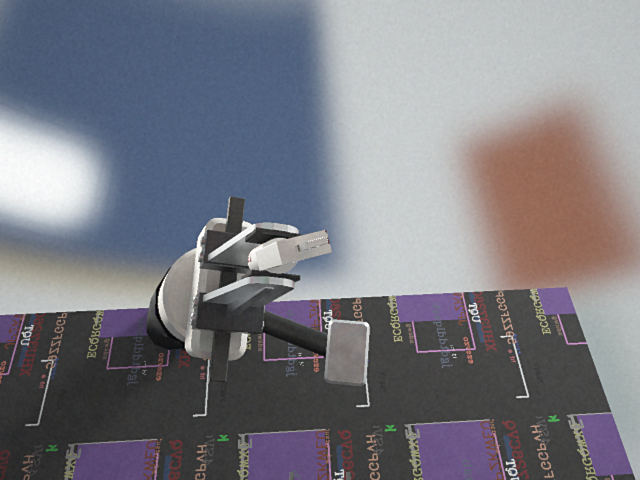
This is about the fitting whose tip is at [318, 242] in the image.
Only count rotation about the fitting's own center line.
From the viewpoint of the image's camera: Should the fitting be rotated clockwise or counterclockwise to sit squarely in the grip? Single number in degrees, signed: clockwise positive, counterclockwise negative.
21
